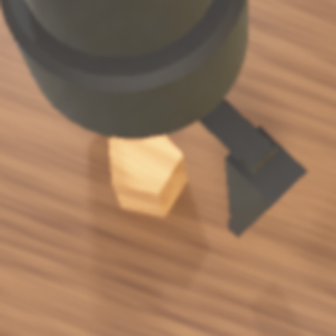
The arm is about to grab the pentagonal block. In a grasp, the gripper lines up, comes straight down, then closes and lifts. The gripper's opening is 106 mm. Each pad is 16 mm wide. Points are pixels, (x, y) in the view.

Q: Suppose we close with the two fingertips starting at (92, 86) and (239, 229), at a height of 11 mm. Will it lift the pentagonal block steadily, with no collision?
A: Yes
